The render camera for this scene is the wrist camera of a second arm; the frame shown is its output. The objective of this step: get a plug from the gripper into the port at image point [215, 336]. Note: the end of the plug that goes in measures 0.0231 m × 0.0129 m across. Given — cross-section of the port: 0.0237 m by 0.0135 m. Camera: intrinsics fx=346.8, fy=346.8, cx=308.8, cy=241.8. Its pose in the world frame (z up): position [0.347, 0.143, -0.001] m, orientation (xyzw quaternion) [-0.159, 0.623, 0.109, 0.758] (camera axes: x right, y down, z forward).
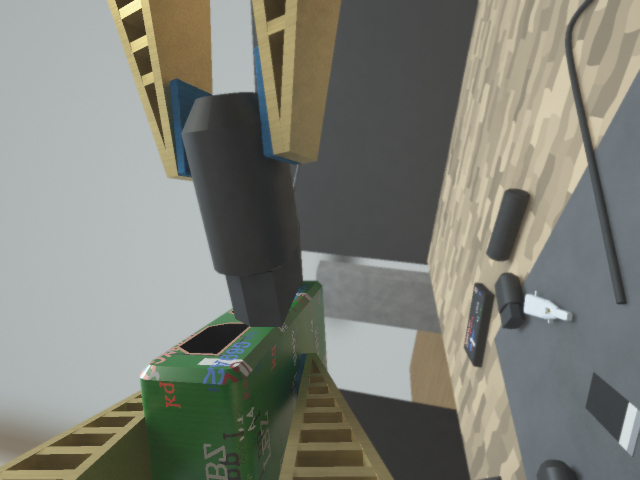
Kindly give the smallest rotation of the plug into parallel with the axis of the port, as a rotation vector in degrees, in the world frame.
[1, 3, 15]

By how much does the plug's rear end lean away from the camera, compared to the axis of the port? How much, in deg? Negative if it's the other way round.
-13

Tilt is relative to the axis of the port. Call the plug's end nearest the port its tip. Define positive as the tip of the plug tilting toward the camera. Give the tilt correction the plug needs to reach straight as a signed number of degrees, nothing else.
13

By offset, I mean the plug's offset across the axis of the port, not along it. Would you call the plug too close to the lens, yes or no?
Yes

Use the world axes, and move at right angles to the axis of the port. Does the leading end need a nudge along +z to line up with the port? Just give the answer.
yes

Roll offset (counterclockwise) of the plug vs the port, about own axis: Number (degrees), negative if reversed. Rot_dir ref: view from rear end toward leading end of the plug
1

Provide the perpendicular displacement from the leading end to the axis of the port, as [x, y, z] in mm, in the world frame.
[5.9, 4.7, 19.5]

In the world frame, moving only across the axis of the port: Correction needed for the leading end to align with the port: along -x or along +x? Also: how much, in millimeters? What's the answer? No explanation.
+x, 5.9 mm

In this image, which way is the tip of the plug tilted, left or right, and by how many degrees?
Right, 7 degrees

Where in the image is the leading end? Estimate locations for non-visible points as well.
(269, 302)

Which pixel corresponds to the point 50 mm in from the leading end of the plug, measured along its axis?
(231, 98)

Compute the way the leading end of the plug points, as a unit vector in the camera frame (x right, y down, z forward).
[0.13, 0.93, 0.34]

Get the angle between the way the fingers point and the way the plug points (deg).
19 degrees

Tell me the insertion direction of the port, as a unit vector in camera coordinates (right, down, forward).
[0.06, 0.99, 0.09]

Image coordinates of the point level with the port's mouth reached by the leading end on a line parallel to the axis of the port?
(272, 347)
